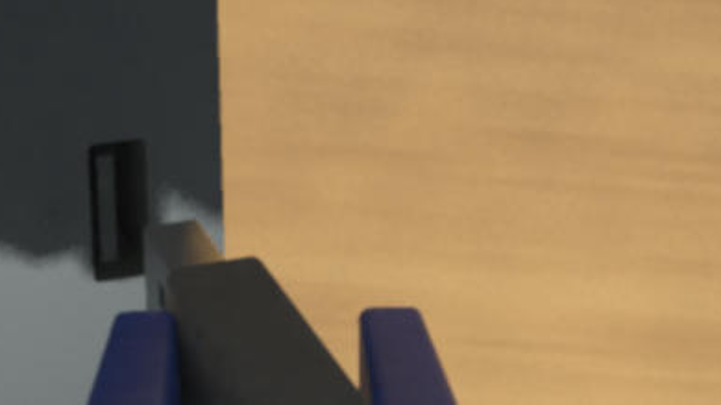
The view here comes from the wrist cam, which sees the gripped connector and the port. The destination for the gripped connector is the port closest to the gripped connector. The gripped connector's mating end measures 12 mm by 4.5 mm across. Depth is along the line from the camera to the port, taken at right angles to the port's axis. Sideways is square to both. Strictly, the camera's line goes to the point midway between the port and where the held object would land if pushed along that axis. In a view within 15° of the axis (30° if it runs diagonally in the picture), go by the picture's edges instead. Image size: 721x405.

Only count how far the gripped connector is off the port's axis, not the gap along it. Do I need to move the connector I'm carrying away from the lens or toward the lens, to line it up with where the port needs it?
I need to move it toward the lens.
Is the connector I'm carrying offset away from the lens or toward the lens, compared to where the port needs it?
It's offset away from the lens.
